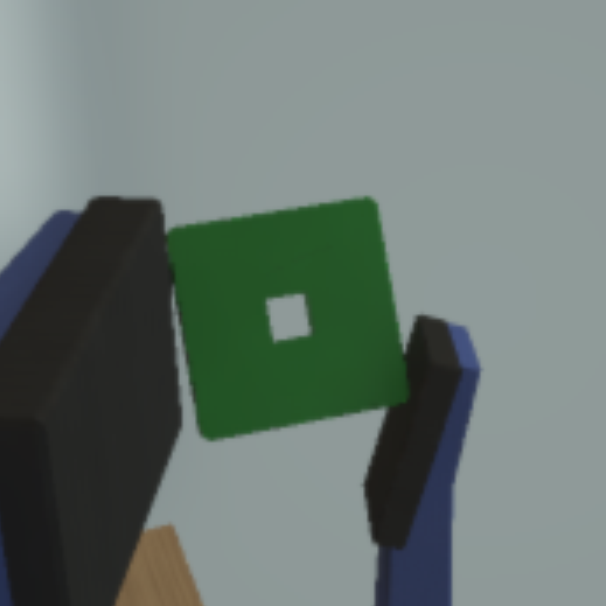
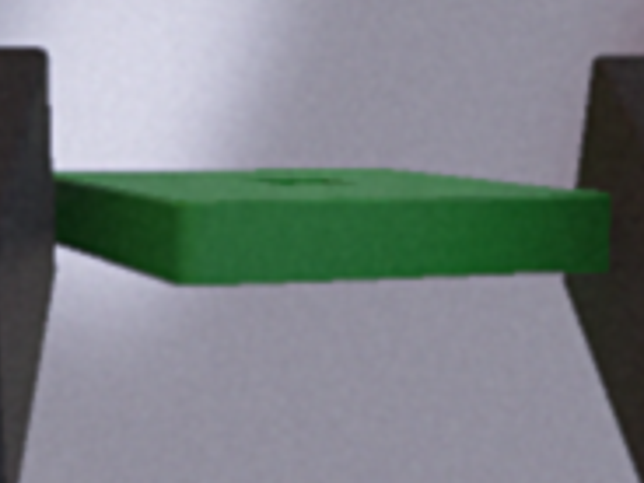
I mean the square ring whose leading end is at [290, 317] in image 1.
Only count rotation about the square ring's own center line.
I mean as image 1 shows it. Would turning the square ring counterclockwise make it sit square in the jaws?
no

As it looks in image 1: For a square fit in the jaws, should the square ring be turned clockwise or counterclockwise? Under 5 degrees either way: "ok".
clockwise
